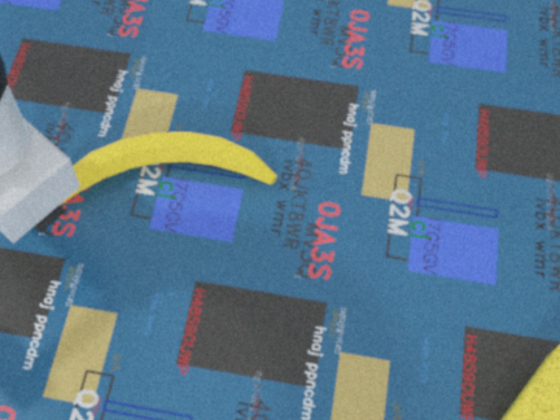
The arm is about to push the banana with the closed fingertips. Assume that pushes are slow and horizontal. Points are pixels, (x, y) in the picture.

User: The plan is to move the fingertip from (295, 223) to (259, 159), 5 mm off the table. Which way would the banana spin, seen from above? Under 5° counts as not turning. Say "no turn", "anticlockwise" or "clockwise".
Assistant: anticlockwise
